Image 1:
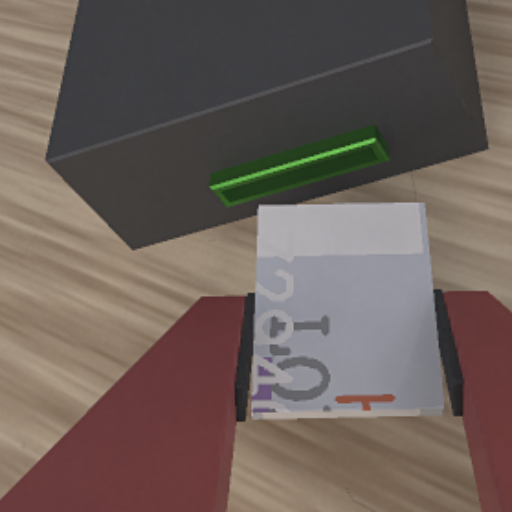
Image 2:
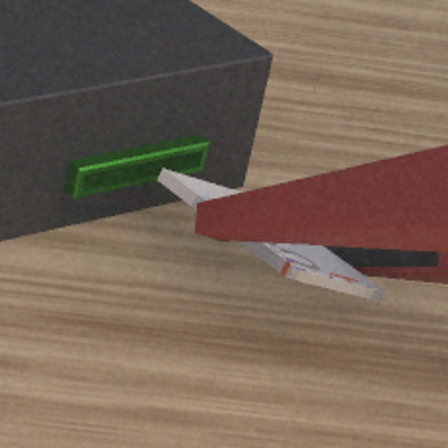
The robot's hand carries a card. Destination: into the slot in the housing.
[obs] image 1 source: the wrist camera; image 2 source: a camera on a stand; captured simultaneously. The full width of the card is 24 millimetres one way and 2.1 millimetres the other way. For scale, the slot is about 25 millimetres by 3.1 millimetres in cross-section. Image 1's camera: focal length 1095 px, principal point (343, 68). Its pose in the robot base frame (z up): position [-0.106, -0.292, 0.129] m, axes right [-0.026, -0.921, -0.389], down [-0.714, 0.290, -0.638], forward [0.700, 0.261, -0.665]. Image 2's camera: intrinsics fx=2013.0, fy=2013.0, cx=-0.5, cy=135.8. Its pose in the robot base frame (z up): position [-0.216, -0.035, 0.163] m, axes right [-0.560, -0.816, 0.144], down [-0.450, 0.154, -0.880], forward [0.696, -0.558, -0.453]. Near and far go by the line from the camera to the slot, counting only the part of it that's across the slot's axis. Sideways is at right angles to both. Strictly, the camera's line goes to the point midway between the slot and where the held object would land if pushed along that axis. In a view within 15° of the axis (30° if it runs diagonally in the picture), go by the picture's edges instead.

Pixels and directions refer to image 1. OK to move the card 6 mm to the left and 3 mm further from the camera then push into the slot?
No. Turn the card 23° anticlockwise, as seen from its tail end. Then make that move, and slide it straight in.

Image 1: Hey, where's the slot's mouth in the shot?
(298, 175)

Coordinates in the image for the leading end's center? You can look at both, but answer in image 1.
(341, 207)

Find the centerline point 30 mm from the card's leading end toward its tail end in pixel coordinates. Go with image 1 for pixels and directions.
(347, 399)

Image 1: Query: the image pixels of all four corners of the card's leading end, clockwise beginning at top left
(258, 204), (424, 201), (423, 210), (259, 213)

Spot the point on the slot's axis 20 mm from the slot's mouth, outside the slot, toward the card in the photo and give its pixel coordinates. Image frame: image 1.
(298, 288)

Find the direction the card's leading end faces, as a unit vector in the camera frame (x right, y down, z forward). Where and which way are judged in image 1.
[-0.03, -0.71, 0.70]

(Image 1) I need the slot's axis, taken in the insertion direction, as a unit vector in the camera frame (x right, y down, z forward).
[-0.03, -0.71, 0.70]

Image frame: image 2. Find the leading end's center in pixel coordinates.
(206, 187)

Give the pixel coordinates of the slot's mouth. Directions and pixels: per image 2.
(143, 170)

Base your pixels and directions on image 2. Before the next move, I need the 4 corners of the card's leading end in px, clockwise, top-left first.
(162, 167), (253, 195), (247, 206), (155, 179)

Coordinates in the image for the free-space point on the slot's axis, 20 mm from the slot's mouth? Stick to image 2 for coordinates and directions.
(221, 229)

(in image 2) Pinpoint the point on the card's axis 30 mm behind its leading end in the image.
(329, 279)

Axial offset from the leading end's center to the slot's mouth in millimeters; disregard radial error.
8 mm

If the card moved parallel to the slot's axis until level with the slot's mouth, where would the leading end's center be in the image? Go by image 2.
(175, 165)

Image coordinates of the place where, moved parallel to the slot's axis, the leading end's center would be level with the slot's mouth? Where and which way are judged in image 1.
(340, 164)
